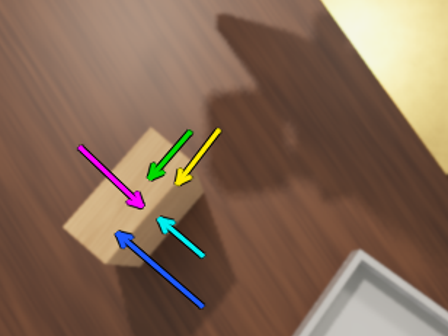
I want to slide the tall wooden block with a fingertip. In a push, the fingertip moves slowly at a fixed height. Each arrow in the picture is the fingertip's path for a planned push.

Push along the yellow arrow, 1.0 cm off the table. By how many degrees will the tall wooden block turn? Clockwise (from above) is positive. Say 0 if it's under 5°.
0
